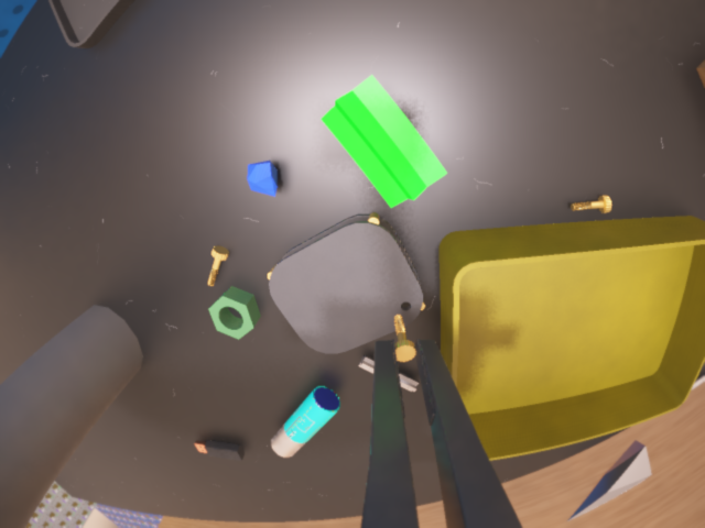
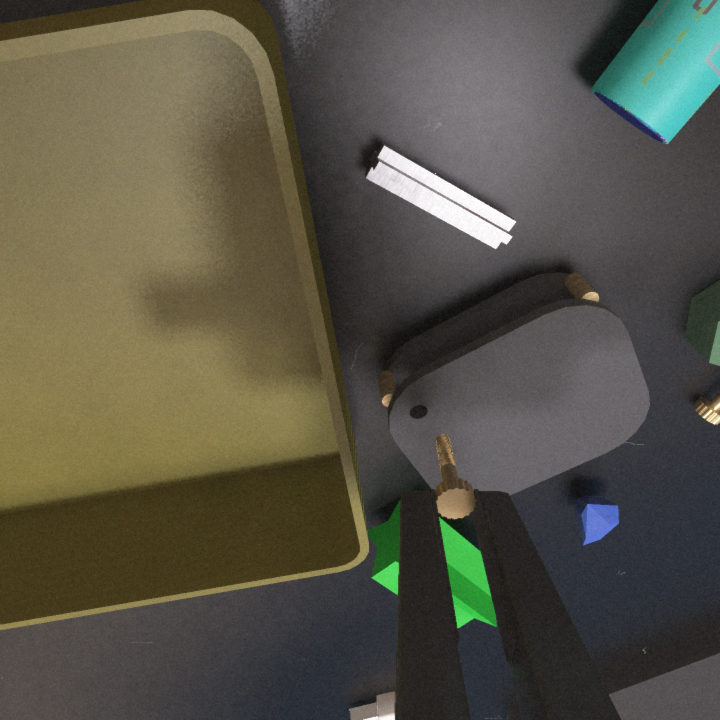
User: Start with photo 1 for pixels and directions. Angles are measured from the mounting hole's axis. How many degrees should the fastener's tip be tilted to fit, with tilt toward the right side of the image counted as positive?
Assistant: 5°
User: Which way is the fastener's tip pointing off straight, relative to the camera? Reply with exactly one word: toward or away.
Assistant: toward
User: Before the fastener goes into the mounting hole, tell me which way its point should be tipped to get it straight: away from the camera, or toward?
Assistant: Away
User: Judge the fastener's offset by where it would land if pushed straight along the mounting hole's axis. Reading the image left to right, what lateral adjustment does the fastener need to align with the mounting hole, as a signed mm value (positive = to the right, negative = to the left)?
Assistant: +4 mm
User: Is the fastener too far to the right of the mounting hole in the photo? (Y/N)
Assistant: N
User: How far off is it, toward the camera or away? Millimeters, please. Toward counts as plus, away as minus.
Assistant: +1 mm
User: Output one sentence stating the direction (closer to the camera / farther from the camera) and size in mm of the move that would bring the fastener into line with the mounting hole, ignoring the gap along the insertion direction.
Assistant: Move it 1 mm farther from the camera.
